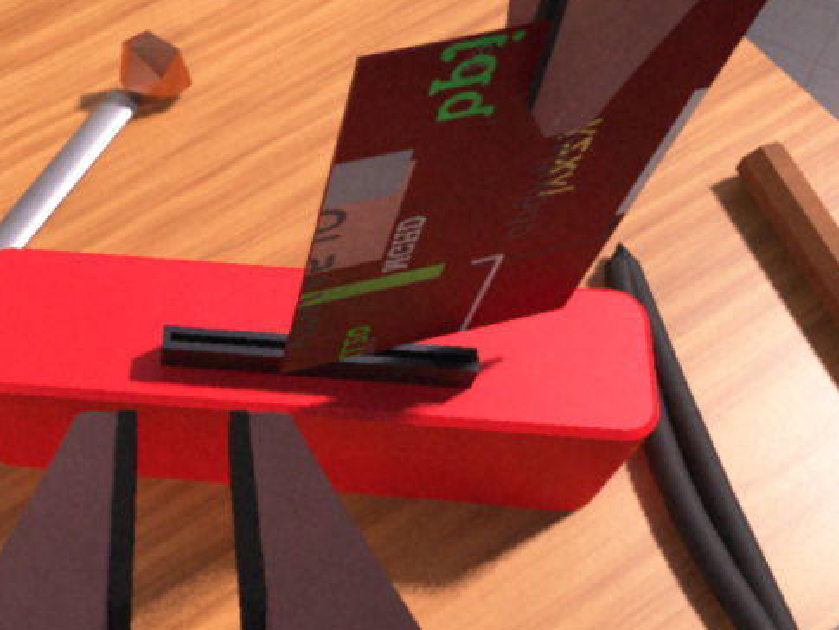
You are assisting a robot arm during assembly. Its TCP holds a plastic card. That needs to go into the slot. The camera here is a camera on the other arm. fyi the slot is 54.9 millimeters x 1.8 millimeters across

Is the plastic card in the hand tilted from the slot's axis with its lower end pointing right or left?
Left
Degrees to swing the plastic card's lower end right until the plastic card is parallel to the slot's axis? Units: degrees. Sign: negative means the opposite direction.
2.0
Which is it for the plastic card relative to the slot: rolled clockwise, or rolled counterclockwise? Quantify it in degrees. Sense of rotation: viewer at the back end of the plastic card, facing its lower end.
19.6° counterclockwise
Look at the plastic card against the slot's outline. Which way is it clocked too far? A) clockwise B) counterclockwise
B
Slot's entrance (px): (319, 347)
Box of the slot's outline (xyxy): [172, 332, 467, 363]
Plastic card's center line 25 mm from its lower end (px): (455, 270)
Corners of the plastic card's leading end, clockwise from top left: (287, 368), (554, 306), (556, 310), (288, 372)
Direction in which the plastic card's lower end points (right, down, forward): [-0.02, 0.46, 0.89]
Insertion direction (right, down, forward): [0.01, 0.48, 0.88]
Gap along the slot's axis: 4.0 mm
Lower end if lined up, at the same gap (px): (321, 337)
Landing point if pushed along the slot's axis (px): (419, 348)
